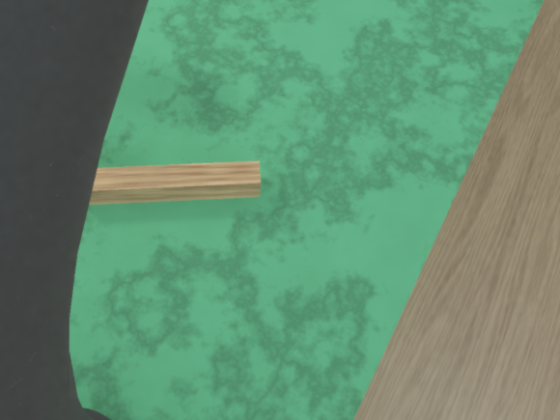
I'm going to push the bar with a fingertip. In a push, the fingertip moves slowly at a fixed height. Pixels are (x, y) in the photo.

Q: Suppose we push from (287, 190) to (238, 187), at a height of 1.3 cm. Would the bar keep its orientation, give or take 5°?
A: Yes.
